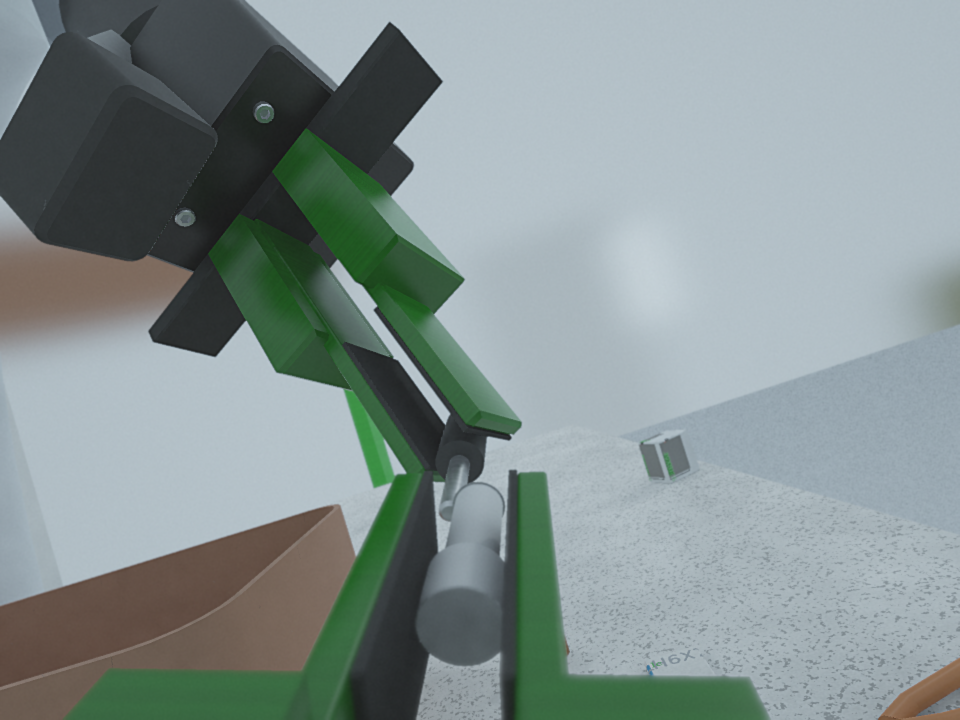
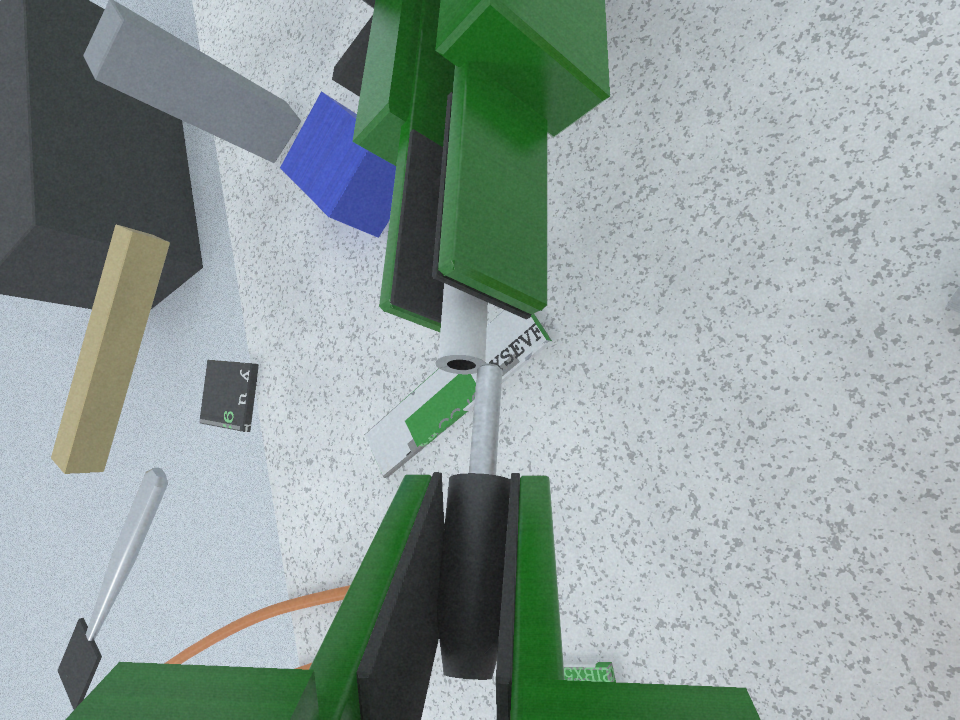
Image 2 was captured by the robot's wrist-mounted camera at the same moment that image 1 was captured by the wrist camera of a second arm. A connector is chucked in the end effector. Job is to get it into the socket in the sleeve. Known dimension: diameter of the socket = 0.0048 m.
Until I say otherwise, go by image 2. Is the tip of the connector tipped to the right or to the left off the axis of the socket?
Right
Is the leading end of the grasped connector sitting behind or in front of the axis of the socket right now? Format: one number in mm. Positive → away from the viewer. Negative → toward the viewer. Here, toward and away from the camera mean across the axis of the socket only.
-2.6
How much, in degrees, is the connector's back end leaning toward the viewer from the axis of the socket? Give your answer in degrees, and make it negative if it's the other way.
2
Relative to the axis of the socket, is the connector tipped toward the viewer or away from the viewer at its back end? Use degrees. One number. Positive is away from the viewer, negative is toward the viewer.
-2
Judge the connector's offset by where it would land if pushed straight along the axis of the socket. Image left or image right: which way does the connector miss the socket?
Image right
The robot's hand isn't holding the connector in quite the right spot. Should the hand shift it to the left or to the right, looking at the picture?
It should shift it to the left.
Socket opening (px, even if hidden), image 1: (478, 506)
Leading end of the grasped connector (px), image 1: (449, 513)
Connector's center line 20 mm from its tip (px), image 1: (460, 458)
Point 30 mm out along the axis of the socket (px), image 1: (488, 436)
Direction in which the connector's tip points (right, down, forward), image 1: [-0.06, 0.29, -0.96]
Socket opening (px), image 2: (461, 364)
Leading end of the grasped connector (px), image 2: (490, 367)
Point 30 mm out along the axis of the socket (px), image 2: (449, 559)
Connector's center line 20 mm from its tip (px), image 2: (480, 494)
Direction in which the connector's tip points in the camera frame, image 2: [0.07, -0.91, 0.40]
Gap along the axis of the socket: 1.2 mm
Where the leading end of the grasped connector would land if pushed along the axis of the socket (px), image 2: (490, 360)
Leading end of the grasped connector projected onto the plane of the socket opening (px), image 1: (449, 517)
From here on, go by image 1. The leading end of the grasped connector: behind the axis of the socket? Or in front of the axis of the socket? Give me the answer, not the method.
Behind
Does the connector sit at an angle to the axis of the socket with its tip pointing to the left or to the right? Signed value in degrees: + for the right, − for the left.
1
